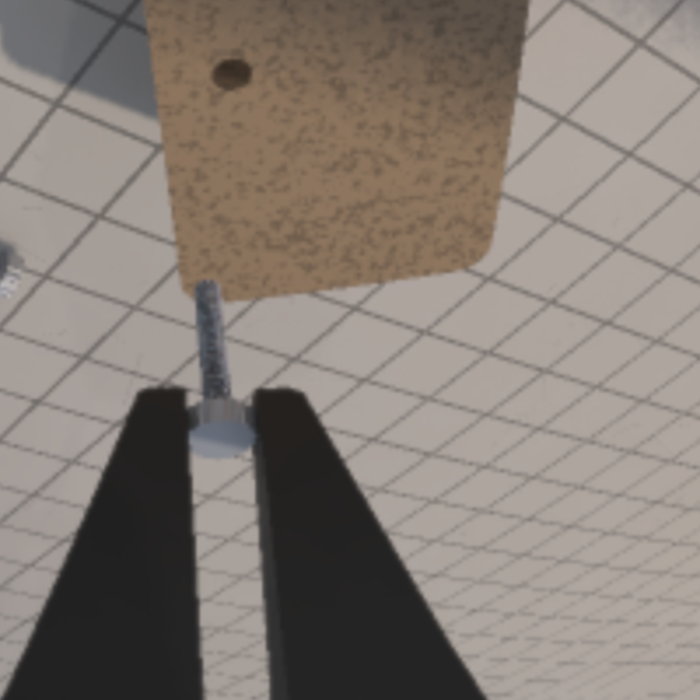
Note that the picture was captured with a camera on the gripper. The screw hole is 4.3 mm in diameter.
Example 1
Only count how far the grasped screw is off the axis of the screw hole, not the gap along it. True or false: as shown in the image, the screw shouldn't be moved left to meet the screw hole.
True

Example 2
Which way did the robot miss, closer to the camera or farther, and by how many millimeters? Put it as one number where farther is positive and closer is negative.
+23.0 mm

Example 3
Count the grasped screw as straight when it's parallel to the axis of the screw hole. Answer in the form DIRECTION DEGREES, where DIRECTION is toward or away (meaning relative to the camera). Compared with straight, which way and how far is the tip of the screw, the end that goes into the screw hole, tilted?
away 3

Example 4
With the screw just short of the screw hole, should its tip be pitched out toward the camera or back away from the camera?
Out toward the camera

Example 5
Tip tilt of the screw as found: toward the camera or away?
As found, the tip is tilted 3° away from the camera.
